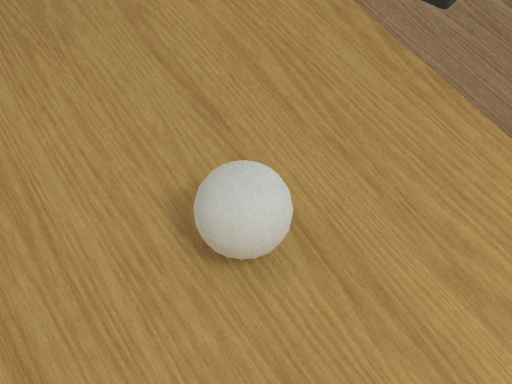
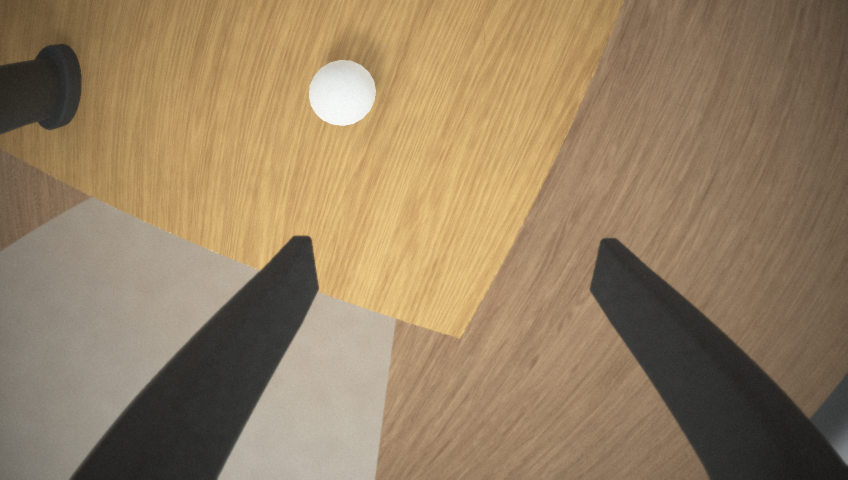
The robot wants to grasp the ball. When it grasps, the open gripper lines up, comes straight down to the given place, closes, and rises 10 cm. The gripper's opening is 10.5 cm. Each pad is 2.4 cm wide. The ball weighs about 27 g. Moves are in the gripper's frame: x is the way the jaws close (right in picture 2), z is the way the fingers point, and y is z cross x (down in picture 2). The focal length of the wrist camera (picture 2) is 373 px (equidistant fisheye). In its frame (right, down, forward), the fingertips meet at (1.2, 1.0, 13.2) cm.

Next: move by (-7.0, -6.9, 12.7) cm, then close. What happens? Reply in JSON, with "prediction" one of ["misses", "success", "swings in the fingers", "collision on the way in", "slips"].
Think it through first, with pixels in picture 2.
Open fingertips: (265, 81) and (420, 70)
Their height above the table: 2.7 cm
Way in: clear.
The fingers overlap it by 1.7 cm from their tips.
Width at the pads: 4.1 cm
Once gripped, the pads press on it about 15° from head-on.
Weight: about 27 g
Center of mass: (342, 92), 1.1 cm horizontally from the middle of where it's gripped
The pads can hold that.
Answer: {"prediction": "success"}

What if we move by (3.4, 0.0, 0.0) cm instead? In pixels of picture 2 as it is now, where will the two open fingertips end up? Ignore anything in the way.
(406, 266) and (665, 264)

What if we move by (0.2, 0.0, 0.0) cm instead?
(321, 264) and (599, 266)
